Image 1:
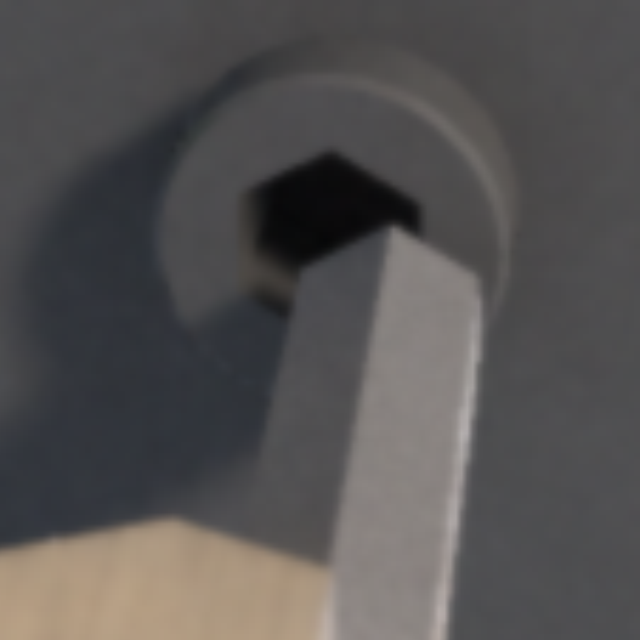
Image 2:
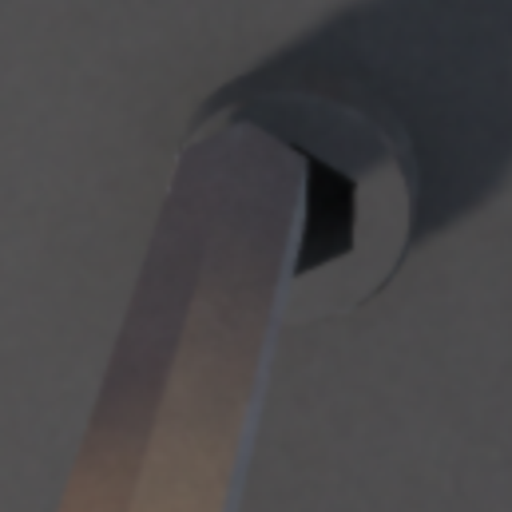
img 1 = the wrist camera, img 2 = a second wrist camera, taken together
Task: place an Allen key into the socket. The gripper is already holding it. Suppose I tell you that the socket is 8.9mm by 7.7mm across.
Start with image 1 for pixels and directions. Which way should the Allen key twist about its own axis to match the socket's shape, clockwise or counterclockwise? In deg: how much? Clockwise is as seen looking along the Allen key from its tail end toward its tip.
0°
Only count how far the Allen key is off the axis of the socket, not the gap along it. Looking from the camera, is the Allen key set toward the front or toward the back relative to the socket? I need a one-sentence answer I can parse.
It is set toward the back.
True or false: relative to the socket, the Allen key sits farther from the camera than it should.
True
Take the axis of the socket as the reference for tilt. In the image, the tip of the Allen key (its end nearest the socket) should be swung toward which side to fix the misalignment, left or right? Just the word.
right
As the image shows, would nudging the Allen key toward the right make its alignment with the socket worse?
Yes
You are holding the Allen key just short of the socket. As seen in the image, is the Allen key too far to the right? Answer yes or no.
Yes
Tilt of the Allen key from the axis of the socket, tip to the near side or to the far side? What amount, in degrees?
Far side, 1°
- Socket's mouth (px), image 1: (330, 248)
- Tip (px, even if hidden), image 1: (390, 316)
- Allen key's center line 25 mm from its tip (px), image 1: (343, 589)
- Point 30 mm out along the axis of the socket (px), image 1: (232, 574)
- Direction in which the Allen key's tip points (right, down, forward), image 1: [0.03, -0.50, 0.86]
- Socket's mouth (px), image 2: (290, 212)
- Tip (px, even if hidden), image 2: (244, 184)
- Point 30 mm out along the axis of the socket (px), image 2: (253, 447)
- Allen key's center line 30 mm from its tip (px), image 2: (178, 416)
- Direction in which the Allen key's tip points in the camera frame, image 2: [0.10, -0.50, 0.86]
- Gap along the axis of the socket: 0.14 cm
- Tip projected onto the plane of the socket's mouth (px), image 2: (246, 174)
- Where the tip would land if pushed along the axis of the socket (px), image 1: (394, 302)
